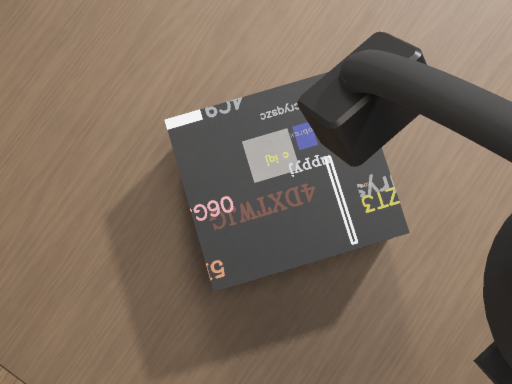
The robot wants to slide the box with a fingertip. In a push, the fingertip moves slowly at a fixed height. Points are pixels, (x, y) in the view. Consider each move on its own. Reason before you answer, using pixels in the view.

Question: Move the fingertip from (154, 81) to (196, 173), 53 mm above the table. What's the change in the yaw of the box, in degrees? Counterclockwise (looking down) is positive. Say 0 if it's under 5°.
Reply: Center of mass: (283, 183)
Looking along the push, its line passes 57 mm right of the center of mass.
Pushing on the right turns it counterclockwise.
Answer: 19

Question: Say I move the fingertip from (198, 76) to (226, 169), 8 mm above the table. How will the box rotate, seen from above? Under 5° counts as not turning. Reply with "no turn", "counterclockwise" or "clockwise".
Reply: Center of mass: (283, 183)
Looking along the push, its line passes 39 mm right of the center of mass.
Pushing on the right turns it counterclockwise.
Answer: counterclockwise

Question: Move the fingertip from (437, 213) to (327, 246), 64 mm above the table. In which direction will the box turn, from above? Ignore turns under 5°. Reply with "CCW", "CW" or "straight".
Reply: Center of mass: (283, 183)
Looking along the push, its line passes 55 mm left of the center of mass.
Pushing on the left turns it clockwise.
Answer: CW

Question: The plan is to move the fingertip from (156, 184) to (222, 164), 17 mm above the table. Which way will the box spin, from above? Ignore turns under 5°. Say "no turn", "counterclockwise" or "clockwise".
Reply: Center of mass: (283, 183)
Looking along the push, its line passes 32 mm left of the center of mass.
Pushing on the left turns it clockwise.
Answer: clockwise

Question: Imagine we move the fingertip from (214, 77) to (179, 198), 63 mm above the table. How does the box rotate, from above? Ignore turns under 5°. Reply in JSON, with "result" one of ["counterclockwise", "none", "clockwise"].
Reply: Center of mass: (283, 183)
Looking along the push, its line passes 70 mm right of the center of mass.
Pushing on the right turns it counterclockwise.
Answer: {"result": "counterclockwise"}

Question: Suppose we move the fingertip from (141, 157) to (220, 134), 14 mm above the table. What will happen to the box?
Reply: Center of mass: (283, 183)
Looking along the push, its line passes 57 mm left of the center of mass.
Pushing on the left turns it clockwise.
Answer: It slides, and turns clockwise by about 20° (seen from above).
